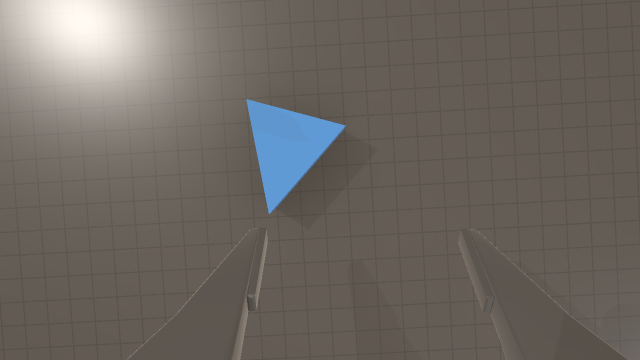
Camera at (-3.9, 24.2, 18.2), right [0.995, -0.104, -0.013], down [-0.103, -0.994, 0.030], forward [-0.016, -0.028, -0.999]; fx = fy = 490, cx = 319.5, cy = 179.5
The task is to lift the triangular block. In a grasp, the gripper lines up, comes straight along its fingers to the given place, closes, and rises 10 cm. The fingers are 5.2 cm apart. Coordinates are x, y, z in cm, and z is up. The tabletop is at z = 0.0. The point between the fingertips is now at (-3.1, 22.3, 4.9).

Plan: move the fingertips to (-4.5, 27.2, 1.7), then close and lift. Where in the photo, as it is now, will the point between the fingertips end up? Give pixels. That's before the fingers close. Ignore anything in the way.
(300, 78)

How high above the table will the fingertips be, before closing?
1.7 cm

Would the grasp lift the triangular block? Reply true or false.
false
